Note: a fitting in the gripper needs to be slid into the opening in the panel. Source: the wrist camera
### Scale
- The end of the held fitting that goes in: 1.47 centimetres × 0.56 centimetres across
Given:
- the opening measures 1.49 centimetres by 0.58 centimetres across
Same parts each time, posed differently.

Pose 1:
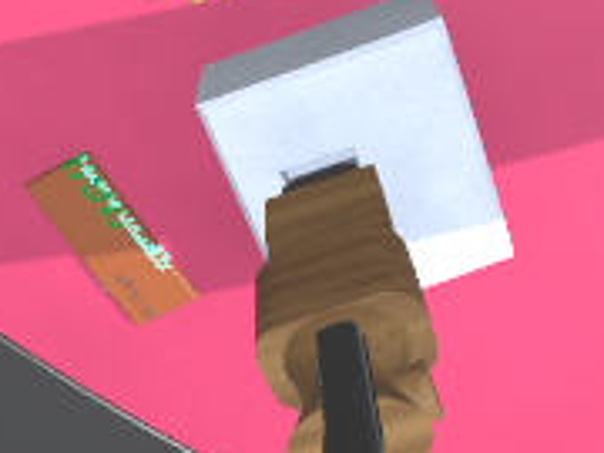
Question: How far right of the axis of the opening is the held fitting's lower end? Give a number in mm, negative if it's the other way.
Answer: 0.0
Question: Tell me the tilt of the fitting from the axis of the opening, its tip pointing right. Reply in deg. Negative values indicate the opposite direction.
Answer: 0
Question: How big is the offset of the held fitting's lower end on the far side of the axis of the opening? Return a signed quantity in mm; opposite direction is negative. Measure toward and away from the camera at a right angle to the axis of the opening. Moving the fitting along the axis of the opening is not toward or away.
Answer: 0.0
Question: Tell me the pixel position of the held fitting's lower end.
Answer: (321, 177)

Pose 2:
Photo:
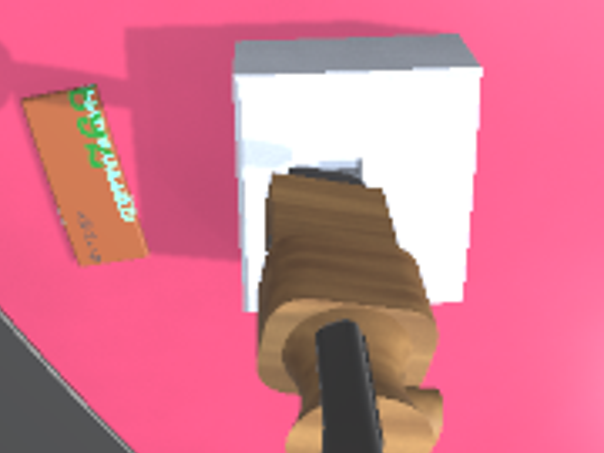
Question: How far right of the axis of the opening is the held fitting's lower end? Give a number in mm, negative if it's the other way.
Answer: -0.6
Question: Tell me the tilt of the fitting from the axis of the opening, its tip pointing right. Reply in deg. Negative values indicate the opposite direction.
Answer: 0
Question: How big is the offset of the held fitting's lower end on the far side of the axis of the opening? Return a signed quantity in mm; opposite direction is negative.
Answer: -3.8
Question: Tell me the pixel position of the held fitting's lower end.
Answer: (321, 176)

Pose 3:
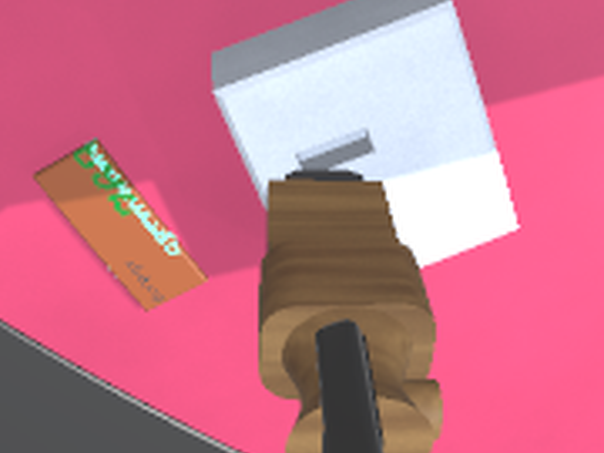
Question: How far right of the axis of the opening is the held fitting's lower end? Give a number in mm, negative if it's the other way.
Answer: -3.9
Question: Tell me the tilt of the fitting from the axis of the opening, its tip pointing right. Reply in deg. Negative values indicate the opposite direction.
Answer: 3
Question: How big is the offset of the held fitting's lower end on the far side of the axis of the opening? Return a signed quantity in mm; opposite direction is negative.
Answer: 0.2
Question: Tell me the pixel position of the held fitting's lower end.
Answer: (321, 176)

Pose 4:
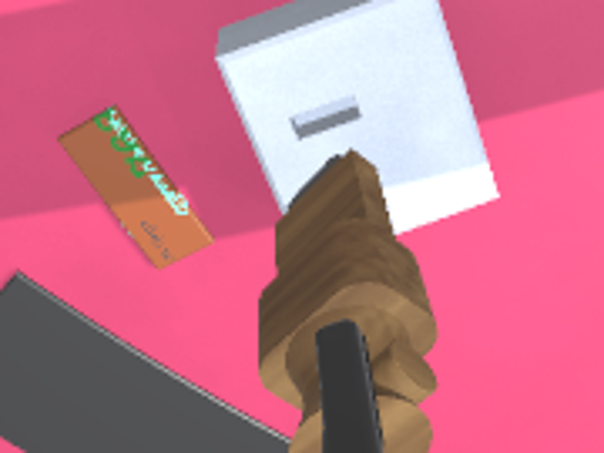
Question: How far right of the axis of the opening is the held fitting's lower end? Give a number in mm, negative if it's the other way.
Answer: -2.7
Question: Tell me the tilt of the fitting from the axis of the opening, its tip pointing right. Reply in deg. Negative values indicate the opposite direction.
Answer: 0
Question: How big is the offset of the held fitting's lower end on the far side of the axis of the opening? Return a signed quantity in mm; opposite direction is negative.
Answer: 0.3
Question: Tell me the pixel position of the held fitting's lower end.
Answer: (322, 177)

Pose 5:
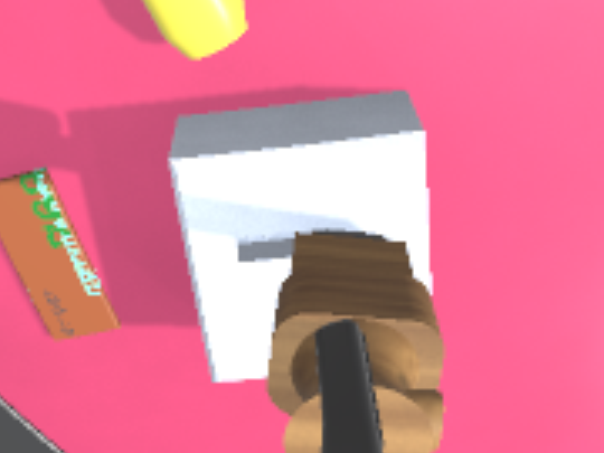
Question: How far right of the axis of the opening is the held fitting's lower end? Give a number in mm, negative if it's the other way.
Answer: 15.1
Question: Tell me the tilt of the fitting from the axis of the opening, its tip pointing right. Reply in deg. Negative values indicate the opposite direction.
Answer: 3
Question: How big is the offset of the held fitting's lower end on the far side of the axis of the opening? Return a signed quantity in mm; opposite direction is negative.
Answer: -0.8
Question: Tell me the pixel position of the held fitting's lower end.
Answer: (347, 238)

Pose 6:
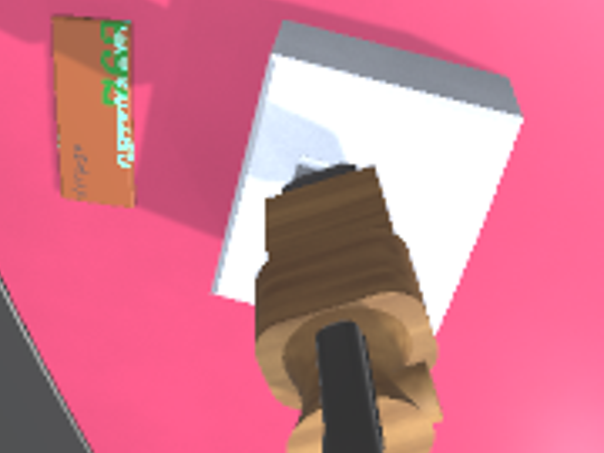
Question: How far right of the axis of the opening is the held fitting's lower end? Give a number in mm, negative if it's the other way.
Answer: -2.2
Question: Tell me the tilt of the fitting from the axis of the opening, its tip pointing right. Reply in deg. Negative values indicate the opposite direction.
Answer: -8
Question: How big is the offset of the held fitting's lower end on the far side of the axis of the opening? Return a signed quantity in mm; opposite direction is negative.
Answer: -0.4
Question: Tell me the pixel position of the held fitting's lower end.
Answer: (321, 177)

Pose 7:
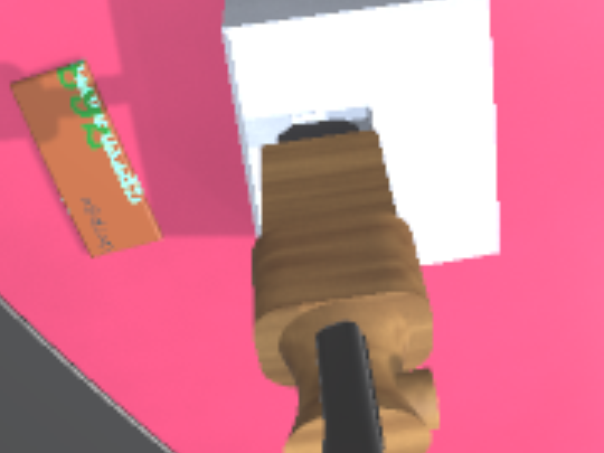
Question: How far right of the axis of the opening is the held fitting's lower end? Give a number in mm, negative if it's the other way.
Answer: -2.9
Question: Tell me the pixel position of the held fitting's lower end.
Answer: (317, 128)

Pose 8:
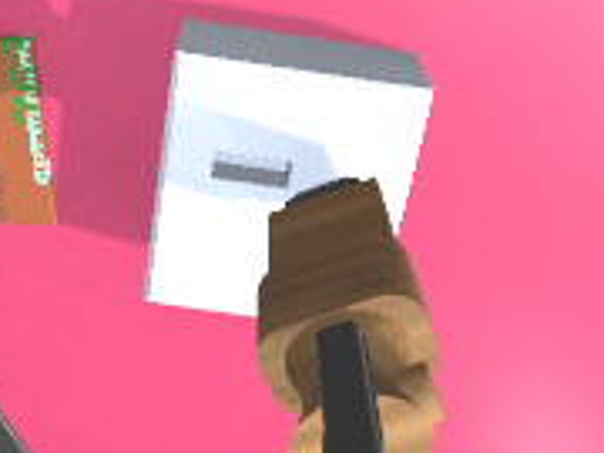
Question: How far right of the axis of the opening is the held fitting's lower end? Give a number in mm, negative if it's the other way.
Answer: 14.0
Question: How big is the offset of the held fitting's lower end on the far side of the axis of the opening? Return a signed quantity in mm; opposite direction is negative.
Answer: 5.0
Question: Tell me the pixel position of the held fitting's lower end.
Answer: (324, 191)
